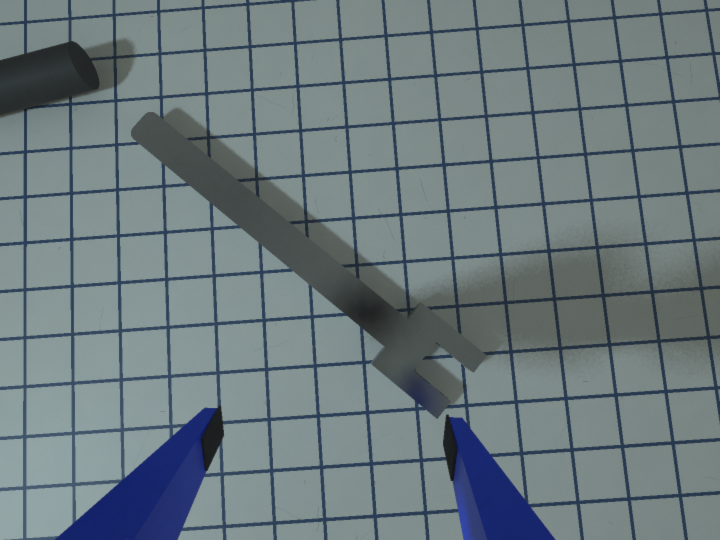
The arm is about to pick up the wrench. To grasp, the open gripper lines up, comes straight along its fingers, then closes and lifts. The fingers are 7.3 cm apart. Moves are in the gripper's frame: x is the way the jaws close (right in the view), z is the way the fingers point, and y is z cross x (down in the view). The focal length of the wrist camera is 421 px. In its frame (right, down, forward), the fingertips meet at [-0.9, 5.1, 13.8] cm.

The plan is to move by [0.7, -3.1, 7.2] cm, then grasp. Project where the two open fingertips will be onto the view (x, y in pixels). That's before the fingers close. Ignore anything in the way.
[283, 262] and [439, 267]

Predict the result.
A finger hits the wrench on the way in.

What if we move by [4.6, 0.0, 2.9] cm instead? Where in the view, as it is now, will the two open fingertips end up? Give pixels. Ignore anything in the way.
[362, 375] and [550, 382]

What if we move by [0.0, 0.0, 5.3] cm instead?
[262, 341] and [425, 347]

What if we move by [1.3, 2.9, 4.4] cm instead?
[290, 409] and [452, 415]

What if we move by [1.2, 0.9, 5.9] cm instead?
[292, 352] and [448, 358]

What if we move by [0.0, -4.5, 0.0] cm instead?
[209, 293] and [458, 301]

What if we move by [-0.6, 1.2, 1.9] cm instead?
[226, 412] and [417, 419]

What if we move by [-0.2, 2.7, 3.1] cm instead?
[247, 423] and [420, 430]

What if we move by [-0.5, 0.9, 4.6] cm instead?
[248, 366] and [414, 372]
